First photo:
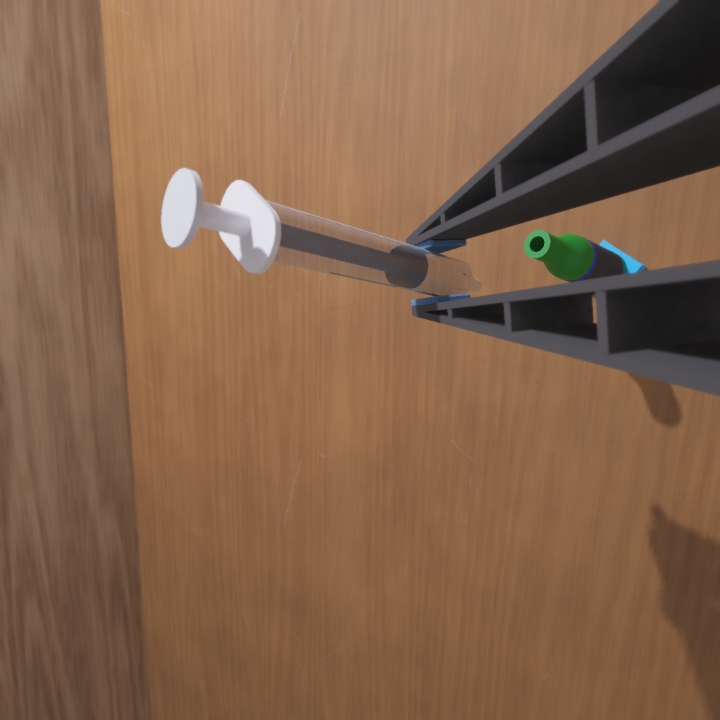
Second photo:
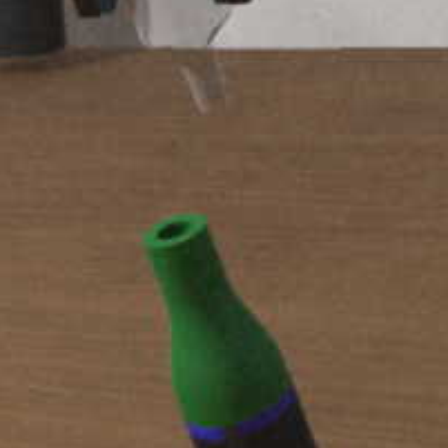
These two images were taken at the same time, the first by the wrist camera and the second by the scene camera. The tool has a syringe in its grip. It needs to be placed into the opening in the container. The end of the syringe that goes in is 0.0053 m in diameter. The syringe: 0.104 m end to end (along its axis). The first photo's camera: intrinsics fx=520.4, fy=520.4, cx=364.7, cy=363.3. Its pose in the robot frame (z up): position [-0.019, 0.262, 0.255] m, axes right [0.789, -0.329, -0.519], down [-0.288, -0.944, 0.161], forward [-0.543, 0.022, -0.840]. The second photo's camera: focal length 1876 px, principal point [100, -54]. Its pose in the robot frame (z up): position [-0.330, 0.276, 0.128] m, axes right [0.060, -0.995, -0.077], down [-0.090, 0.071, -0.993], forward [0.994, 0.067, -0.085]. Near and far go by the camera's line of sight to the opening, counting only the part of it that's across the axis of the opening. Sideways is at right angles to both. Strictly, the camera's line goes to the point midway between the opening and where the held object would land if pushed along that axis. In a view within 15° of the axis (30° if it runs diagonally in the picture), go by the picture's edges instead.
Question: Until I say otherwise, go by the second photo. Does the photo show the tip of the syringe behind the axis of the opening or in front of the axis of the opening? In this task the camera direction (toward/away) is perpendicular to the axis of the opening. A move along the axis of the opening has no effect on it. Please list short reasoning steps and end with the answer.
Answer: The second photo: leading end at [215, 104], opening at [173, 230]
The first photo: leading end at [476, 285], opening at [536, 244]
Let g be the gap along the axis, d the offset away from the second photo's camera, and s the offset to the right in the second photo
s ≈ 11.7 mm
In the second photo it looks 13.7 mm out along the axis: 0.92 g + 0.39 d - 0.01 s = 13.7
In the first photo it looks 19.6 mm across the axis (down is positive): -0.78 d + 0.63 s = 19.6
Solving: g = 21.7 mm, d = -15.7 mm
Answer: In front
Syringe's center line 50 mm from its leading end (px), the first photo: [372, 258]
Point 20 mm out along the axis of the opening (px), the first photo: [507, 231]
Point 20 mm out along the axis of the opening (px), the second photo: [128, 109]
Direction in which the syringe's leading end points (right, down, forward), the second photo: [0.34, 0.91, 0.24]
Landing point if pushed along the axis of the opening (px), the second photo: [265, 243]
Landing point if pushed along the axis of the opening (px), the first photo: [510, 294]
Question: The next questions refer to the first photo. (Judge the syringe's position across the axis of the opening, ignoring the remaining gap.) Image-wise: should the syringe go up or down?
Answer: Up
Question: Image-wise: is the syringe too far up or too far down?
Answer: Too far down
